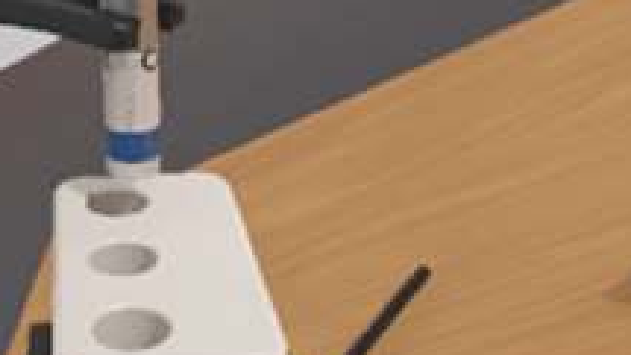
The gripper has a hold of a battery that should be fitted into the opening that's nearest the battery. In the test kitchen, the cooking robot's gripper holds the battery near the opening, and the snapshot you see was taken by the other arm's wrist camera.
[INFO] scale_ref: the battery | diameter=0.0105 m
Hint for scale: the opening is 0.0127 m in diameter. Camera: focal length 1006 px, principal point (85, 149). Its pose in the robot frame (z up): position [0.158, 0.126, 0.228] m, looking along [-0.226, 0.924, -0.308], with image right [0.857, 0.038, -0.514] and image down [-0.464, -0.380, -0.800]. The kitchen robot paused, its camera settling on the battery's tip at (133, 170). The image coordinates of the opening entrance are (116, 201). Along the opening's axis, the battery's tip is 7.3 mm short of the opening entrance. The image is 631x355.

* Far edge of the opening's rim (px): (116, 187)
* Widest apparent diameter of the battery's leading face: 51 px
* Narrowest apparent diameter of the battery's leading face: 20 px
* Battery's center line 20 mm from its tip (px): (130, 73)
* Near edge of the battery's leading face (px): (134, 180)
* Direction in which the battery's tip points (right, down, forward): [0.05, 0.92, 0.38]
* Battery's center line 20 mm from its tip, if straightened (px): (132, 73)
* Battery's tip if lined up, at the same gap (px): (115, 168)
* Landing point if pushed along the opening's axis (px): (134, 203)
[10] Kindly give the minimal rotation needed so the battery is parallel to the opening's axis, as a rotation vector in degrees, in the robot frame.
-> [1, 1, 0]
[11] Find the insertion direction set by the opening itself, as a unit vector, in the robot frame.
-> [-0.49, 0.01, -0.87]
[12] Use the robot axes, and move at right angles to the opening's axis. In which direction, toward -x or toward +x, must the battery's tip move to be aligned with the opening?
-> -x
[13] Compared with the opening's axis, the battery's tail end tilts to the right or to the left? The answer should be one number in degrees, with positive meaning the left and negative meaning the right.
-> 0.7
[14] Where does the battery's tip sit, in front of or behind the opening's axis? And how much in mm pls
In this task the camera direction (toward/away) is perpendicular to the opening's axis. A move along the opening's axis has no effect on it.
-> 1.0 mm in front
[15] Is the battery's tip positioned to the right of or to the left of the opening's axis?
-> Right
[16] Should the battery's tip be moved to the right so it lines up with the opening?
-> No
